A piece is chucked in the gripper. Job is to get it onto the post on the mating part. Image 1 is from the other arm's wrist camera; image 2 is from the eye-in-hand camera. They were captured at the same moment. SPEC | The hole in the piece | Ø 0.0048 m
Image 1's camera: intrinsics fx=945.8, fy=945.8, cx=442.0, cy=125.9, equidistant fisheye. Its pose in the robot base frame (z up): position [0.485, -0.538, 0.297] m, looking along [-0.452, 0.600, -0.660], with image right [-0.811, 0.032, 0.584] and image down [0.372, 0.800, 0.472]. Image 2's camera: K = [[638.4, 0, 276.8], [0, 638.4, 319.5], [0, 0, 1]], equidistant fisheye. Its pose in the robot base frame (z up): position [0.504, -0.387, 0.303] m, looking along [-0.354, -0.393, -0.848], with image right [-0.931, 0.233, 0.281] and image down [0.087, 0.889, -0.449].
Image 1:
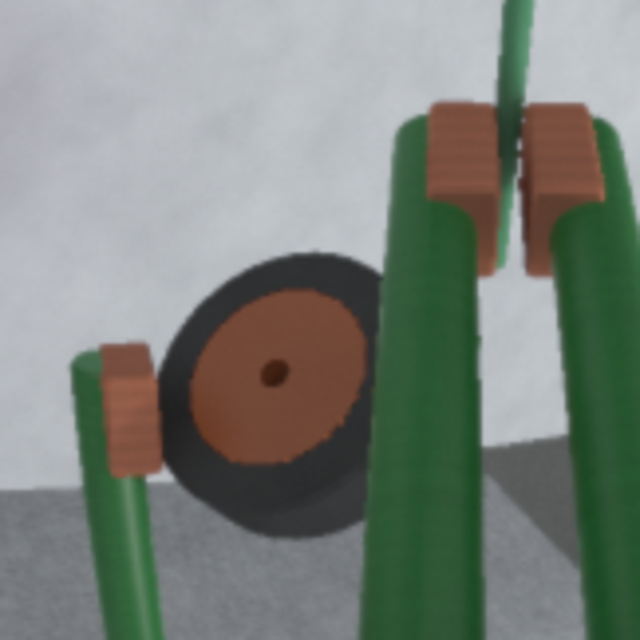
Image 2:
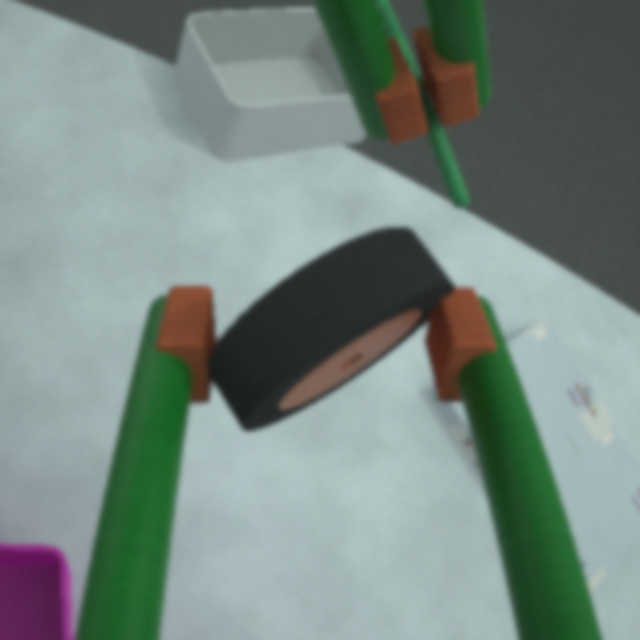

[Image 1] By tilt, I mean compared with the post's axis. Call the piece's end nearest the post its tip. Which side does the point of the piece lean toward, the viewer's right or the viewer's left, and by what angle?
The viewer's left, 20°

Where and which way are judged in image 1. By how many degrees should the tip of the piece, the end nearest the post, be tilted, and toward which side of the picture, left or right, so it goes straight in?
20° to the right

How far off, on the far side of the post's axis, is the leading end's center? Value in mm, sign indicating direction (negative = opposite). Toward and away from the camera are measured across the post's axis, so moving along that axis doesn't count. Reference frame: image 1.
-7.9

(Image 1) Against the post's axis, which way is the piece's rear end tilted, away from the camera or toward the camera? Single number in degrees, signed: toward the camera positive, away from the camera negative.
-5

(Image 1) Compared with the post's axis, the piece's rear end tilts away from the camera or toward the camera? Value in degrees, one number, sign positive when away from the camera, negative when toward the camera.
+5
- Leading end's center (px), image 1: [274, 373]
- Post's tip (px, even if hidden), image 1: [493, 264]
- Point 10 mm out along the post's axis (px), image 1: [489, 307]
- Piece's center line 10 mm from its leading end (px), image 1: [303, 402]
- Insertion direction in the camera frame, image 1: [0.03, -0.75, -0.66]
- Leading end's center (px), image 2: [312, 304]
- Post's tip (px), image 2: [462, 206]
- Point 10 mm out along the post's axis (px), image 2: [478, 253]
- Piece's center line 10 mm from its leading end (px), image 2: [344, 351]
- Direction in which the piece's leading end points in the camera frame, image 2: [-0.53, -0.80, 0.27]
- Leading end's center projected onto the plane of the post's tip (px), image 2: [295, 234]
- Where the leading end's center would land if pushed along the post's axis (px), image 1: [263, 316]
